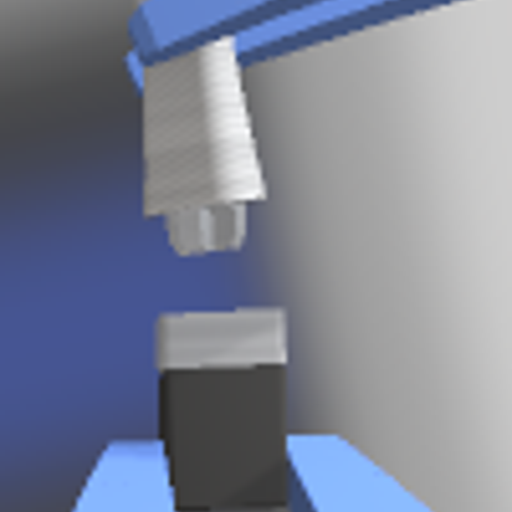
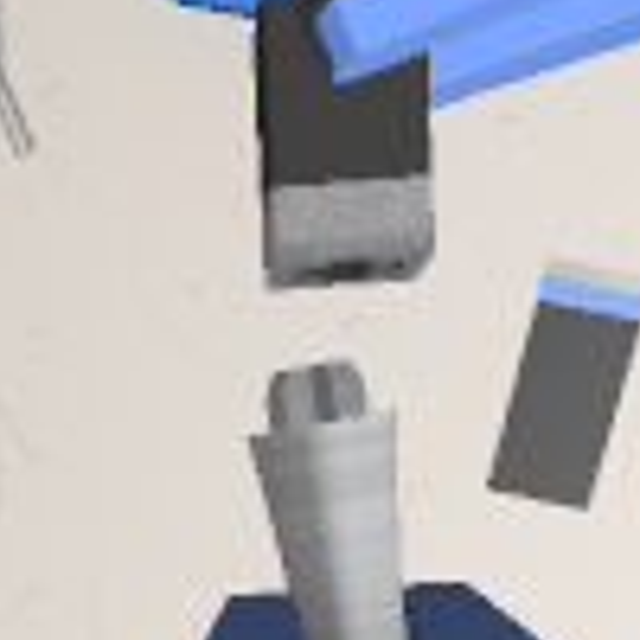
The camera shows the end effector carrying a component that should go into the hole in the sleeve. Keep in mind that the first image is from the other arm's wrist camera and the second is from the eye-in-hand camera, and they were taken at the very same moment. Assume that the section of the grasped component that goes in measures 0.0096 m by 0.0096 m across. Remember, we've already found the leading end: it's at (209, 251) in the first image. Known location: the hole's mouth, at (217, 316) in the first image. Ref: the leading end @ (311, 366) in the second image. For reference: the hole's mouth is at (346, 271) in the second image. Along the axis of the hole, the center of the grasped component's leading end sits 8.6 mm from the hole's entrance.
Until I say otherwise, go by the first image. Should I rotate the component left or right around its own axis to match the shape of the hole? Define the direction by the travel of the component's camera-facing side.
Right

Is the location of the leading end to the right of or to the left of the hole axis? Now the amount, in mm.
0.7 mm left

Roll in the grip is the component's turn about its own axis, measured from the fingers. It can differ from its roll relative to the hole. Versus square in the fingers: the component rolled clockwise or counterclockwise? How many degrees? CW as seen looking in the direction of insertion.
32° clockwise

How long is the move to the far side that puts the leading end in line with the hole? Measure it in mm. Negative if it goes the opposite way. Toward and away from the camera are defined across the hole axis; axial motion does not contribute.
-3.6

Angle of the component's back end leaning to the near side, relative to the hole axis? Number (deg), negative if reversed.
+7
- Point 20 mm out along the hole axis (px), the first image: (212, 154)
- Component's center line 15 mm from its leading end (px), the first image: (196, 130)
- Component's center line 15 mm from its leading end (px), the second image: (334, 520)
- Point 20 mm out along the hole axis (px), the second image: (355, 482)
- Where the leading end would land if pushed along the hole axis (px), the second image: (307, 275)
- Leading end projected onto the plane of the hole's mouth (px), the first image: (211, 319)

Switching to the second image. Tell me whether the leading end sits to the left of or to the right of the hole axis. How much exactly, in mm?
3.7 mm left

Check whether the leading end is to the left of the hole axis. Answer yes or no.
Yes
